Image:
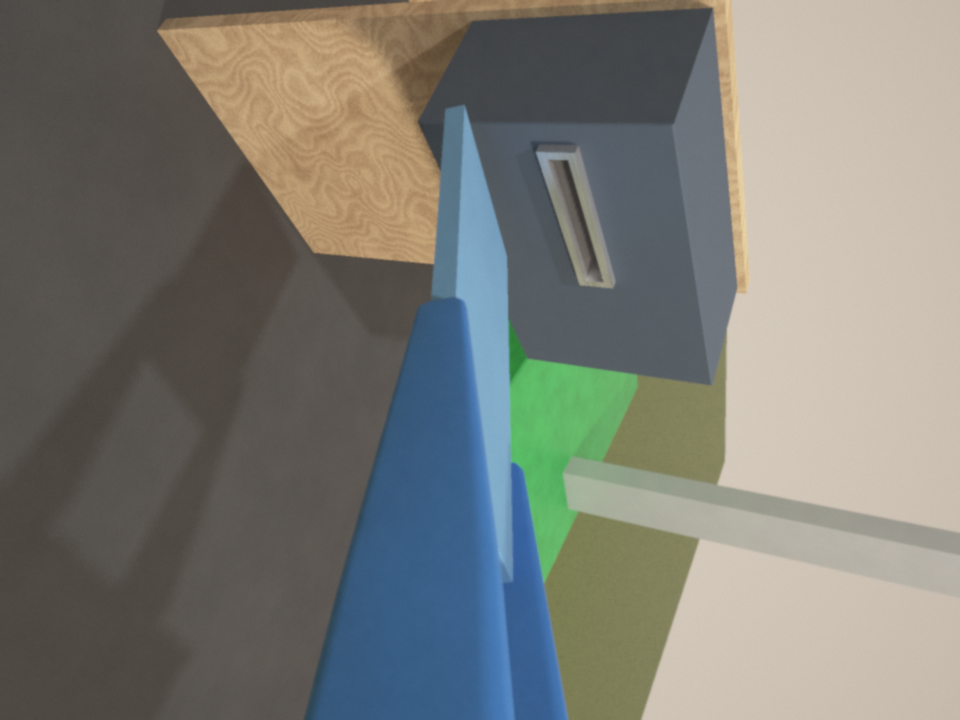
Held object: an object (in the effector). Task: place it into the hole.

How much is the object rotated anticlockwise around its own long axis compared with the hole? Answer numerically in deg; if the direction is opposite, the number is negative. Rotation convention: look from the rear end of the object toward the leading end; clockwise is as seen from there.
-2
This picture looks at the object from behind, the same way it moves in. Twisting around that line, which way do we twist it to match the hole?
Counterclockwise.
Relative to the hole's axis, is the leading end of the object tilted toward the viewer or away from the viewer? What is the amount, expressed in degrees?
19° away
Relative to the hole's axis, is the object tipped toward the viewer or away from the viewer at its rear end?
Toward
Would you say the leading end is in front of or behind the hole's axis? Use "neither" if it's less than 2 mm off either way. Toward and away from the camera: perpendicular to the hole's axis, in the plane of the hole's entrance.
In front
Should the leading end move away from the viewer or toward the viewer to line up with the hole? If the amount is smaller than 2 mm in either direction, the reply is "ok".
Away
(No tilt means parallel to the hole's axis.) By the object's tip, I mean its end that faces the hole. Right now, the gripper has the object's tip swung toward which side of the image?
Left
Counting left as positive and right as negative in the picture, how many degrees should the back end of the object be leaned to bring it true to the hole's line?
15°
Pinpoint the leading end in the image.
(478, 188)
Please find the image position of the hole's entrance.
(577, 225)
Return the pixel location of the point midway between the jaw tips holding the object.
(476, 394)
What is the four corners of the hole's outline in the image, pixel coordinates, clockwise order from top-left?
(547, 159), (568, 160), (603, 282), (585, 280)
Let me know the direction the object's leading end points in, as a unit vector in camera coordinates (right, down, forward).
[0.01, -0.73, 0.68]
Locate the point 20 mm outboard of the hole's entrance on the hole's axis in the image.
(554, 286)
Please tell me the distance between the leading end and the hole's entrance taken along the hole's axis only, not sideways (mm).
7
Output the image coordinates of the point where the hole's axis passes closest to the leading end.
(569, 247)
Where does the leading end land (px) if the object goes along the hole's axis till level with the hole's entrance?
(488, 166)
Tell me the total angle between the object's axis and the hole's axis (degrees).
24
